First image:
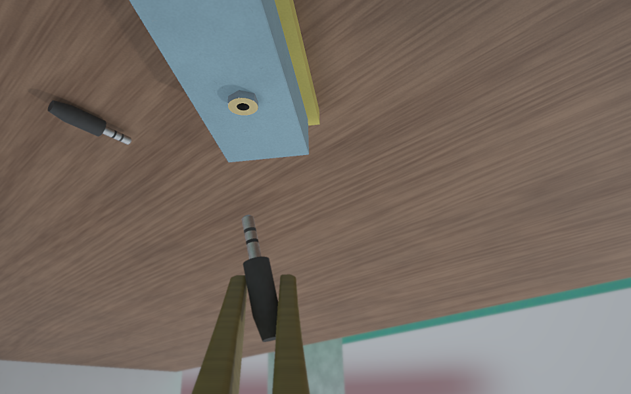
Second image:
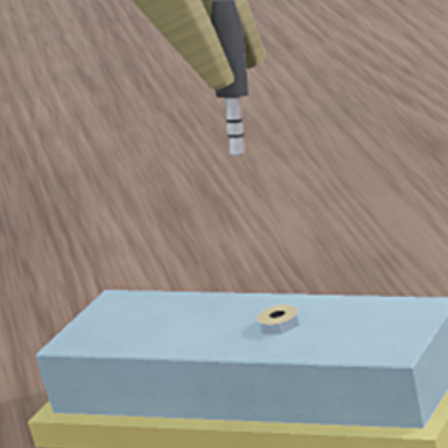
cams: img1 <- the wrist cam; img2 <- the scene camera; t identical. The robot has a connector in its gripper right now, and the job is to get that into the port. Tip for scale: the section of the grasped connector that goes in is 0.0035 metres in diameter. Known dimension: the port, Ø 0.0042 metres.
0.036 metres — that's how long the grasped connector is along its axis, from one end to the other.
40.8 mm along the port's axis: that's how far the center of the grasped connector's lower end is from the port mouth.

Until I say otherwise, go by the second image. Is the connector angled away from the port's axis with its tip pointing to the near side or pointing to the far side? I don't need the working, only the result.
Near side
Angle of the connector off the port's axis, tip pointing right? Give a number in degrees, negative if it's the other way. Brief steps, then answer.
Tip at (237,154)
30 mm back along its center line: (225,26)
If it were straight, that would be at (209,32)
The difference has a component of 17.2 px right
At about 4.55 px/mm, that's 17.2 / 4.55 = 3.8 mm
Its back end leans asin(3.8 / 30) = 7° that way, so its tip points left
=> -7
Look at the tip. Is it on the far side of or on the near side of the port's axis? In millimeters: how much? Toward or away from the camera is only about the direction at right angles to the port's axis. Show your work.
The second image: tip at (237,154), port at (277,314)
The first image: tip at (247,216), port at (243,106)
Let g be the gap along the axis, d the offset away from the second image's camera, and s the offset to the right in the second image
s ≈ -0.7 mm
In the second image it looks 38.4 mm out along the axis: 0.9 g + 0.45 d = 38.4
In the first image it looks 31.4 mm out along the axis: 0.82 g - 0.42 d + 0.39 s = 31.4
Solving: g = 40.7 mm, d = 4.0 mm
=> Far side, 4.0 mm
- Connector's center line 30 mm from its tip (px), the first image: (267,317)
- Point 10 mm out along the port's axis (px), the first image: (242,132)
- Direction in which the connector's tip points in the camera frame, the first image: [-0.23, -0.88, 0.41]
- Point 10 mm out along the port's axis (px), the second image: (269,278)
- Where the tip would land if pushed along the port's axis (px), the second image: (272,307)
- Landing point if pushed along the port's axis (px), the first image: (250,100)
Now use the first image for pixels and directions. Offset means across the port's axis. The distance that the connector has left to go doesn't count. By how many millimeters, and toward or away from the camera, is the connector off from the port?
3.5 mm toward the camera.
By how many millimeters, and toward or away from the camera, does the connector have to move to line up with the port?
3.5 mm away from the camera.
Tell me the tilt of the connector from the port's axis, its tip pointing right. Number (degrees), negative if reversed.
-12
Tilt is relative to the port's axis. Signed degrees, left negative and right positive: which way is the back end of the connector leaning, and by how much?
+12°
